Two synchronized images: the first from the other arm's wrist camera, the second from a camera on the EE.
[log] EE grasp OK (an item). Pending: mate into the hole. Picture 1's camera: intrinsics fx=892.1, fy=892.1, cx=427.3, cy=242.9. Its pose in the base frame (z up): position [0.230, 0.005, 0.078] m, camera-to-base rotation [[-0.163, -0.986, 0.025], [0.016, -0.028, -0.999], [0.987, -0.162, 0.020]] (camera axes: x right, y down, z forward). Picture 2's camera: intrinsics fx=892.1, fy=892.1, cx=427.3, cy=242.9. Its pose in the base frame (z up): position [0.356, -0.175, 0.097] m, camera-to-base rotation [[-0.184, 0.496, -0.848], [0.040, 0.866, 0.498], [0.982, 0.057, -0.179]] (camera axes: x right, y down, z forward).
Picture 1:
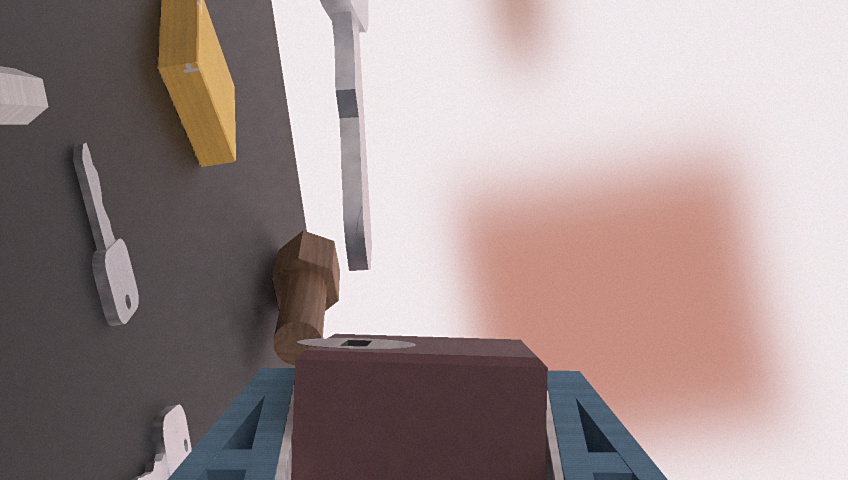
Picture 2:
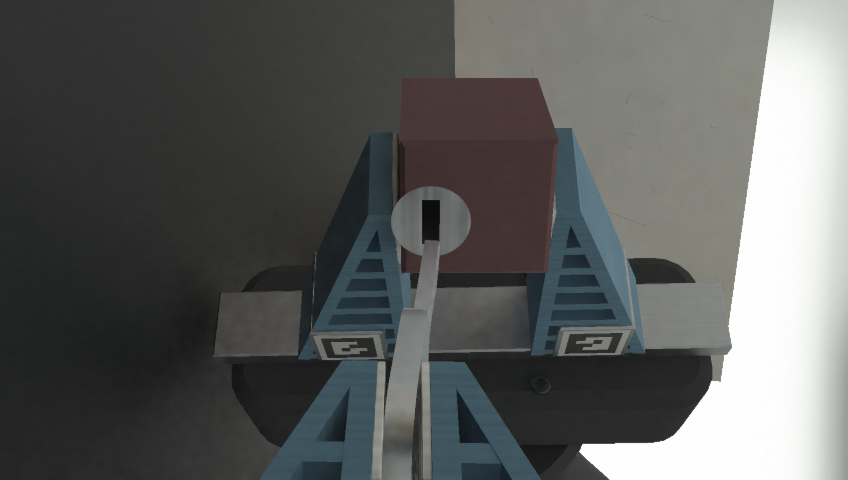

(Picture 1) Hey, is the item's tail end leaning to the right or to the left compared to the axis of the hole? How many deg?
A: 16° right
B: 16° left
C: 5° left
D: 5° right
C

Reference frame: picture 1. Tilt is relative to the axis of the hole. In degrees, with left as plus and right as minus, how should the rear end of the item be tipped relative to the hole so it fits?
-5°

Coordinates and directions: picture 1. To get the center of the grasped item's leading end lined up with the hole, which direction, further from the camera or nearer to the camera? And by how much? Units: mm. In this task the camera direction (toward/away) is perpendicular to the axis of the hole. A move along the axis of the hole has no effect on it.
0.9 mm further

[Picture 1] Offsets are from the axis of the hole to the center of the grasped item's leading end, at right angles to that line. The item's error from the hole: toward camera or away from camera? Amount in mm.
Toward camera, 0.9 mm.

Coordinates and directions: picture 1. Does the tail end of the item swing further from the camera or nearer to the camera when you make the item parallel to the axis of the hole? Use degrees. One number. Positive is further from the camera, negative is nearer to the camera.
1

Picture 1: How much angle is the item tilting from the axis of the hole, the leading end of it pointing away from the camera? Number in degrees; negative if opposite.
1

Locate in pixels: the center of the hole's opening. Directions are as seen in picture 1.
(356, 343)

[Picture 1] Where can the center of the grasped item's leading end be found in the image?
(359, 270)

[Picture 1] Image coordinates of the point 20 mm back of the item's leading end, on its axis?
(349, 100)

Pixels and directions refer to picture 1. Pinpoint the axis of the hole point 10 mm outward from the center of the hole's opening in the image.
(359, 258)

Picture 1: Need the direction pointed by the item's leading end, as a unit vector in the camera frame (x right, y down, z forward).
[0.06, 1.00, -0.01]

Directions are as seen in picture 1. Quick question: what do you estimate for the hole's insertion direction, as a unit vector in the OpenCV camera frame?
[-0.03, 1.00, -0.03]

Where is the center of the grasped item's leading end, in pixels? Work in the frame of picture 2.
(432, 251)

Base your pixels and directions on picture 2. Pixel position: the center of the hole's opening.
(430, 222)

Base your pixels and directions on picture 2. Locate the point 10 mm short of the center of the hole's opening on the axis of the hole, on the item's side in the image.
(431, 251)

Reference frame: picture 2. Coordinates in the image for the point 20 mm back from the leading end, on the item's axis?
(422, 322)

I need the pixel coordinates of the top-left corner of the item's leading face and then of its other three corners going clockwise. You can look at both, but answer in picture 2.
(426, 245), (439, 245), (439, 258), (425, 257)

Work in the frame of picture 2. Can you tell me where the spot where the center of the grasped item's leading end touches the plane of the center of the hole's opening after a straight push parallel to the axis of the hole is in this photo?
(432, 226)

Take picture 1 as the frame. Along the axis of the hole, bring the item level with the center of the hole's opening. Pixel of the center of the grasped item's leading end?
(357, 344)
